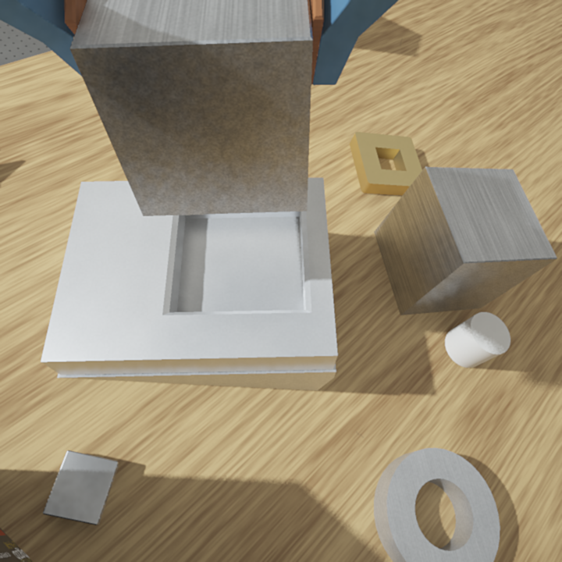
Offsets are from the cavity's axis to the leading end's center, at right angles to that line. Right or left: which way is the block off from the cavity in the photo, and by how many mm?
Right, 1.5 mm
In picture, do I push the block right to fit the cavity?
No
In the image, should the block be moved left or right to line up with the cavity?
Left
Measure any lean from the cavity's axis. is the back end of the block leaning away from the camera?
yes
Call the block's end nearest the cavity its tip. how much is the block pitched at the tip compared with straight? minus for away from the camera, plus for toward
+4°
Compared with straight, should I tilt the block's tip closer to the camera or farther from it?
Farther from the camera.
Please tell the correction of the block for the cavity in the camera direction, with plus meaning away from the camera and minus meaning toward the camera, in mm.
-9.9 mm
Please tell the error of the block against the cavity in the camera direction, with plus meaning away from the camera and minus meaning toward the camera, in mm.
+9.9 mm
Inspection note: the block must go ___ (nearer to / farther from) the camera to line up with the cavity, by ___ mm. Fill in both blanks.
Nearer to, 9.9 mm
